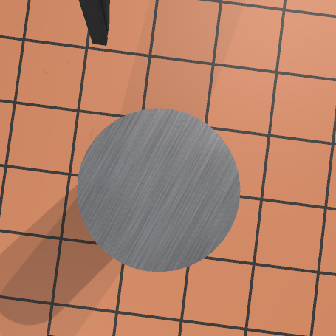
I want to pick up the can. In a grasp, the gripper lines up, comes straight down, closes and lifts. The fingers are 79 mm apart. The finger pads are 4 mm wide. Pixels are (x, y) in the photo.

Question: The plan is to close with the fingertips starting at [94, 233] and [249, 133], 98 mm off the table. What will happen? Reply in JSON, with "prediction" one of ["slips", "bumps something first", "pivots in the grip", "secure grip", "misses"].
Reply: {"prediction": "secure grip"}
